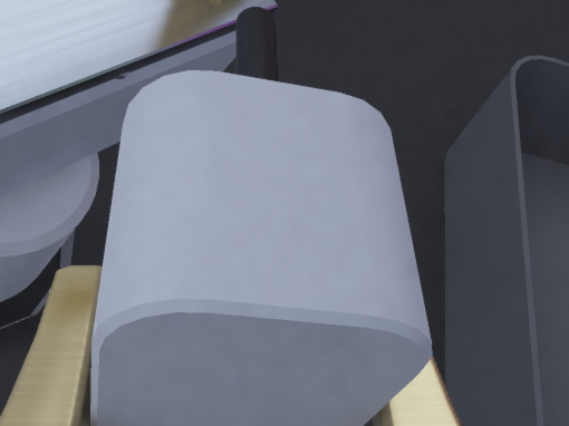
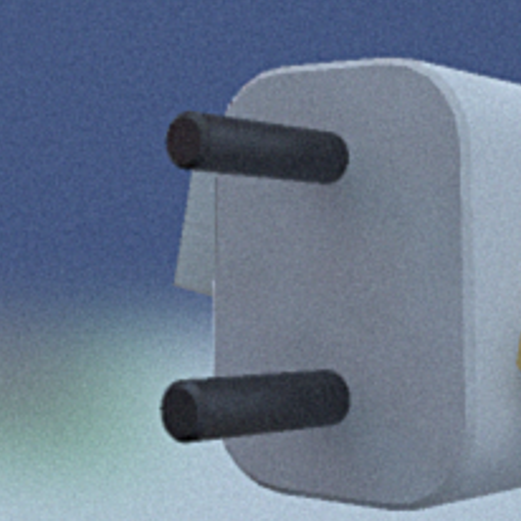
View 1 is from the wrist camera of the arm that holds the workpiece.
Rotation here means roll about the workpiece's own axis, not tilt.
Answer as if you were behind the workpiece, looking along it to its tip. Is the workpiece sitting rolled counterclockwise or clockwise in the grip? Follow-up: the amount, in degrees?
10.8° clockwise
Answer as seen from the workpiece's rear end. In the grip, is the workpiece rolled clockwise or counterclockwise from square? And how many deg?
10.8° clockwise
